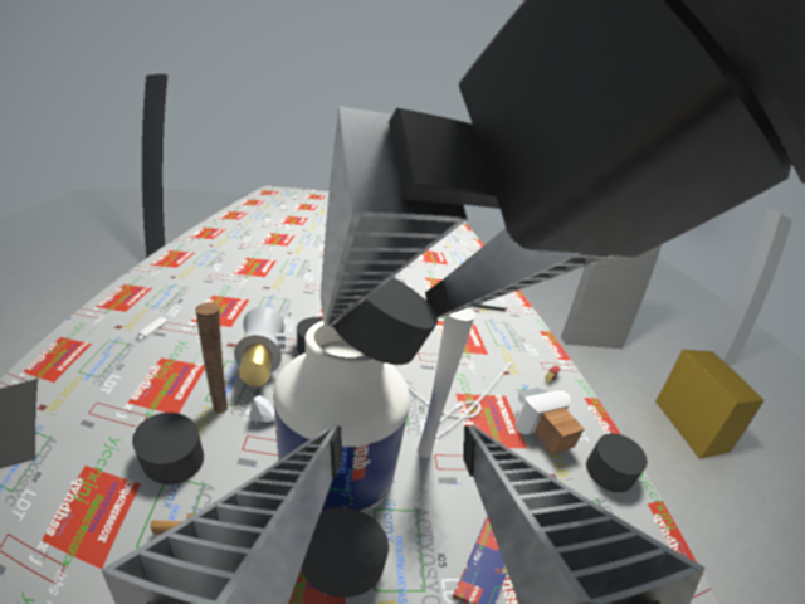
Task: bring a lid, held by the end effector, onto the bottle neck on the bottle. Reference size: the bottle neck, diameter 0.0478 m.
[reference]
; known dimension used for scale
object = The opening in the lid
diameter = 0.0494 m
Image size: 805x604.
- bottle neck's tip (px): (346, 337)
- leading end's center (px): (372, 332)
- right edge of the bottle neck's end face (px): (385, 341)
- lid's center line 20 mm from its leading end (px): (390, 302)
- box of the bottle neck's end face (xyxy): [307, 318, 385, 360]
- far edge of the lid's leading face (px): (373, 310)
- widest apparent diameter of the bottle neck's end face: 78 px
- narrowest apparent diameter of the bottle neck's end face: 41 px
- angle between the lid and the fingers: 43°
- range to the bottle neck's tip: 22.6 cm
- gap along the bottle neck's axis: 1.20 cm
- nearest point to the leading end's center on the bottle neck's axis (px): (348, 319)
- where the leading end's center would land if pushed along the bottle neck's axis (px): (370, 350)

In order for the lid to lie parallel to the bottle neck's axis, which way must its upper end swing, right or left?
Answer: left

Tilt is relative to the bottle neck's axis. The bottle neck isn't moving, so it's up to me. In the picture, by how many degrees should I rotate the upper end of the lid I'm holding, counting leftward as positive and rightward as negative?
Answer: 22°

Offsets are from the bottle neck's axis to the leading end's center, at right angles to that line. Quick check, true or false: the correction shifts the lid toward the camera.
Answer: False

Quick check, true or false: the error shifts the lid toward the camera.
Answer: True

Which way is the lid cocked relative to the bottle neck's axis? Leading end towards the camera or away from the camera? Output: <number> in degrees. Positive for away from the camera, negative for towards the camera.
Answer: -1

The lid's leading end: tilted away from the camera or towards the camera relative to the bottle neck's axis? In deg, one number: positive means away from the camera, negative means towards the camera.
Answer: -1
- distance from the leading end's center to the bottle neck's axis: 1.78 cm
